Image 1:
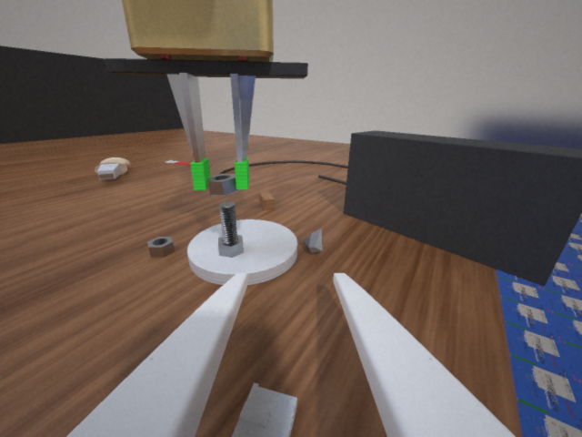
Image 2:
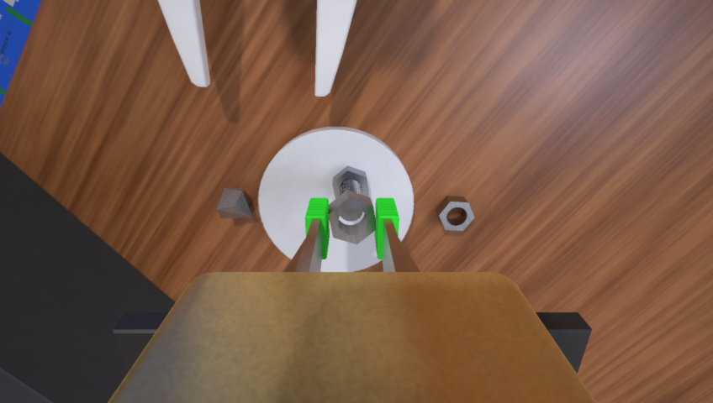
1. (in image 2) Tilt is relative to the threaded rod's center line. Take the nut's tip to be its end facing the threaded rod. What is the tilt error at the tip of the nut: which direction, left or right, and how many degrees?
Left, 5°

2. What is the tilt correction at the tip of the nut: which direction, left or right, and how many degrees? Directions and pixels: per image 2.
Right, 5°

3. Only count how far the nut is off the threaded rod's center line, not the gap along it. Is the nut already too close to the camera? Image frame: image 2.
Yes

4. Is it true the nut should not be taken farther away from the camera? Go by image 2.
No

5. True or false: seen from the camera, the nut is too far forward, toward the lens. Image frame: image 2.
True
